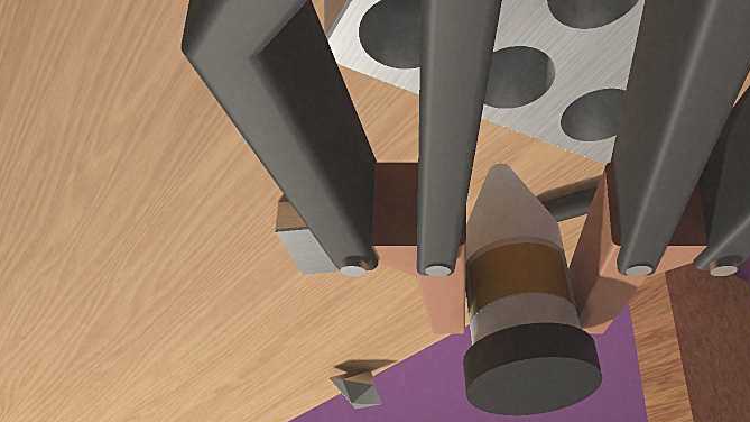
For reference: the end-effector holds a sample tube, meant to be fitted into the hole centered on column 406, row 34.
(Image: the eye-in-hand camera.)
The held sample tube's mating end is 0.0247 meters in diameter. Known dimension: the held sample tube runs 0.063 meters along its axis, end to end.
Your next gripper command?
Tilt the sample tube's tail end 7 deg away from the camera, pivoting on its leading end. Move the sample tube 21 mm left and 17 mm toward the camera. Then slide it straight in.
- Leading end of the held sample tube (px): (499, 171)
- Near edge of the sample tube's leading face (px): (499, 163)
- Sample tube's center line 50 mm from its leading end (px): (525, 335)
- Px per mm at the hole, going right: 3.8
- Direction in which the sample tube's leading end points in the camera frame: [-0.09, -0.85, 0.52]
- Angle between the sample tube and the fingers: 80 deg
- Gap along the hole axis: 35 mm
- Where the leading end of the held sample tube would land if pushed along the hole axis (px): (485, 71)
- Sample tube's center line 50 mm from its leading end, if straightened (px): (524, 346)
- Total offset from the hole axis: 27 mm
